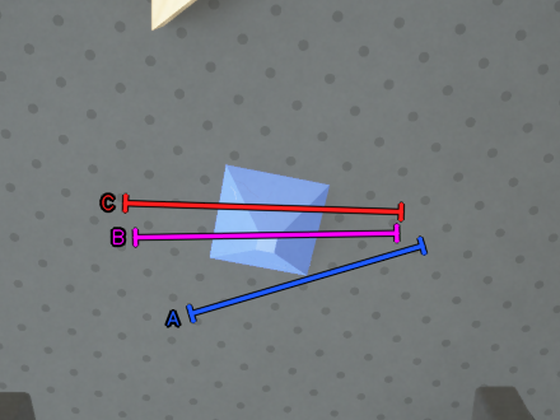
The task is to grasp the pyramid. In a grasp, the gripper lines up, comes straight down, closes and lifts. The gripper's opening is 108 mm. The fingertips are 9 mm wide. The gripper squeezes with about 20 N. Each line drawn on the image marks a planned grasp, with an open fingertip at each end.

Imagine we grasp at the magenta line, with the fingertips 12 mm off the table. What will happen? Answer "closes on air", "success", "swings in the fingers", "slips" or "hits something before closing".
slips
